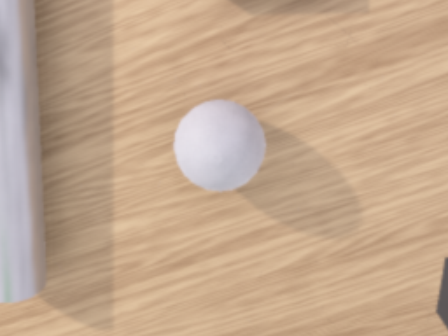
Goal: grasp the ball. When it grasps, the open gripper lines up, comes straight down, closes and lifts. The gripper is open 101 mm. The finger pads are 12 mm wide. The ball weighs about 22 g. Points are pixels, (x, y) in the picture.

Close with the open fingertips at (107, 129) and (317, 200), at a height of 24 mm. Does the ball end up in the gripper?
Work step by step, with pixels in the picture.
Way in: clear.
The fingers overlap it by 17 mm from their tips.
Width at the pads: 39 mm
Once gripped, the pads press on it about 15° from head-on.
Weight: about 22 g
Center of mass: (219, 145), 9 mm horizontally from the middle of where it's gripped
The pads can hold that.
Answer: Yes
